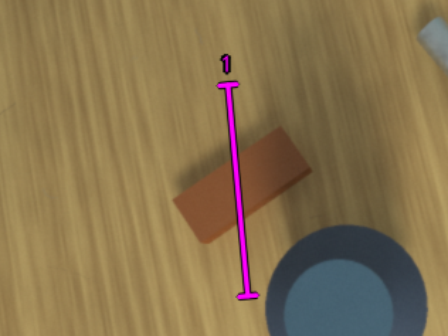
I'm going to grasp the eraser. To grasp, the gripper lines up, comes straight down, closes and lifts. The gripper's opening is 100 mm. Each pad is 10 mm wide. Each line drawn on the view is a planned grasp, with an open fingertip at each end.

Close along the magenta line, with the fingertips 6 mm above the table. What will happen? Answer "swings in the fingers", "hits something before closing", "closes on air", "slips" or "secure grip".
secure grip
